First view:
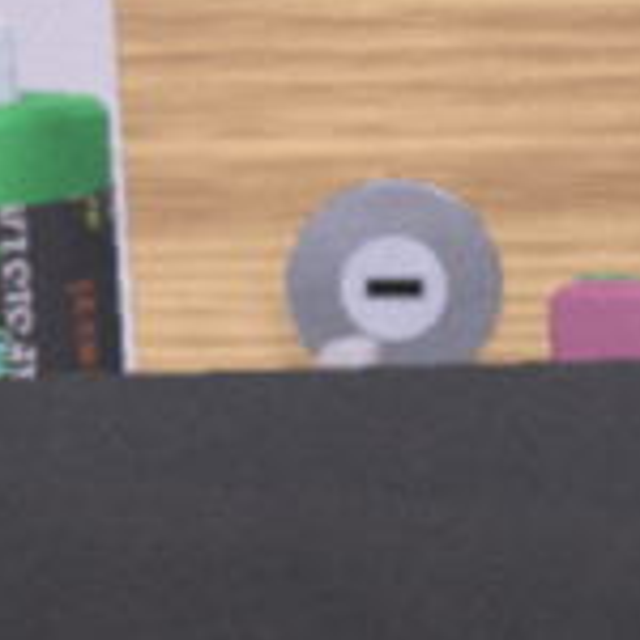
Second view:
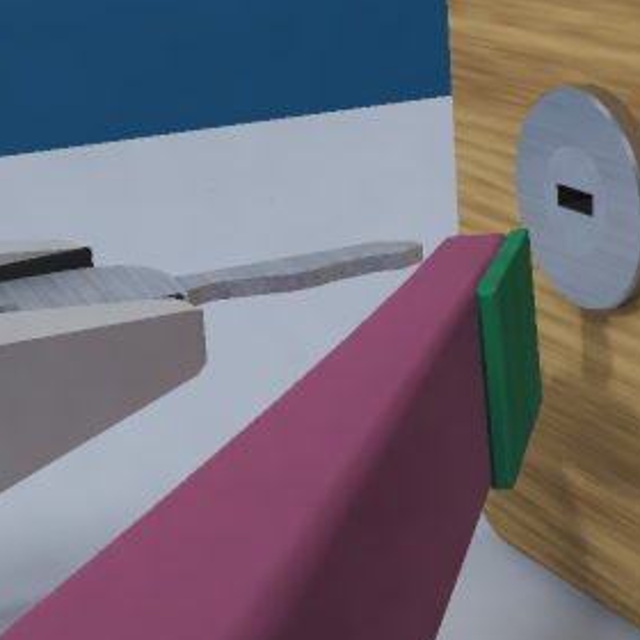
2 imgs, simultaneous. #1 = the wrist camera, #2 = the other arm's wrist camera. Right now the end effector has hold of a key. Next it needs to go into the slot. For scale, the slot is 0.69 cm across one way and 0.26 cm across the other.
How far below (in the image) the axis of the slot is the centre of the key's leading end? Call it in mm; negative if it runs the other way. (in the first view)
2.8
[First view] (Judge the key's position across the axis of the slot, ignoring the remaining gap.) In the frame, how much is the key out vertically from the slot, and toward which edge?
2.8 mm, toward the bottom edge
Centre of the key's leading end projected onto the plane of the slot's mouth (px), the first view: (367, 312)
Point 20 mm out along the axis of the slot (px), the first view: (389, 324)
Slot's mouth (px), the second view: (575, 199)
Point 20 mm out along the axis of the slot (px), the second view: (415, 235)
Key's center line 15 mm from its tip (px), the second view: (280, 276)
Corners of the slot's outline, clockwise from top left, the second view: (557, 183), (593, 194), (593, 217), (558, 205)
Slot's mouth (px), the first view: (393, 288)
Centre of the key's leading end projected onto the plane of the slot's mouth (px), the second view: (560, 218)
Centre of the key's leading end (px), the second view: (419, 250)
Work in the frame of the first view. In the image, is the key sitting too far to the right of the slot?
No
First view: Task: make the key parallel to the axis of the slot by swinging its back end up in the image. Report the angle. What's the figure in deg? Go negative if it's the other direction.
-1
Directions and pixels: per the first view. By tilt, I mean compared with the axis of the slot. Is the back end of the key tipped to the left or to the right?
left
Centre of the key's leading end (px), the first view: (361, 346)
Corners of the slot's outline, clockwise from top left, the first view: (363, 277), (423, 276), (423, 298), (364, 299)
